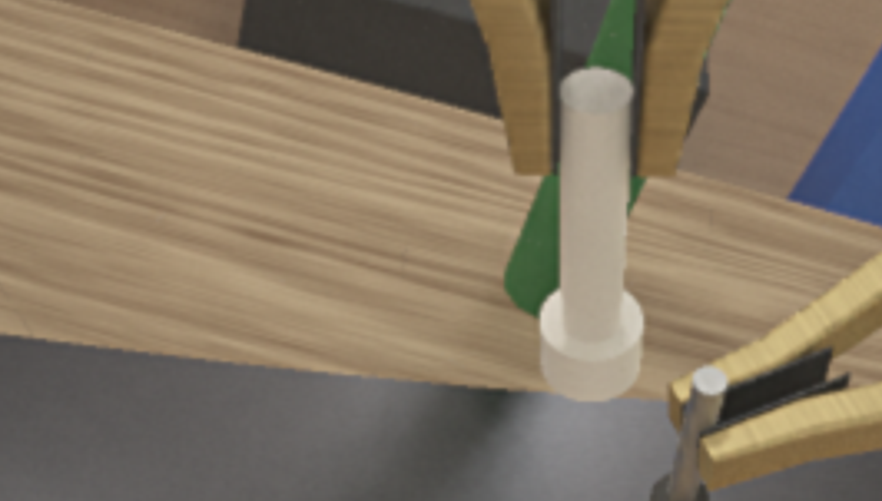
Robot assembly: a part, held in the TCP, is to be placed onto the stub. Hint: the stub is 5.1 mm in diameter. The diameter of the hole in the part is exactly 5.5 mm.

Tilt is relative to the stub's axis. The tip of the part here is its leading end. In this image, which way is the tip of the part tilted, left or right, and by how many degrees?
Right, 3 degrees
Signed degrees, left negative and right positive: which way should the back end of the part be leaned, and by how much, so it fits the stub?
+3°
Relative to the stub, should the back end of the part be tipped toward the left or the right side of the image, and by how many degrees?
Toward the right side, 3 degrees
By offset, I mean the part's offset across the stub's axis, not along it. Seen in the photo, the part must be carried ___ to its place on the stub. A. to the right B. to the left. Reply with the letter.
A
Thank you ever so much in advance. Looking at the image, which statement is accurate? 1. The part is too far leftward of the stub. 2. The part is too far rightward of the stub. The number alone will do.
1
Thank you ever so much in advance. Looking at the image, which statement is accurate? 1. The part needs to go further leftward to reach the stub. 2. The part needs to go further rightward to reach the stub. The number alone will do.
2
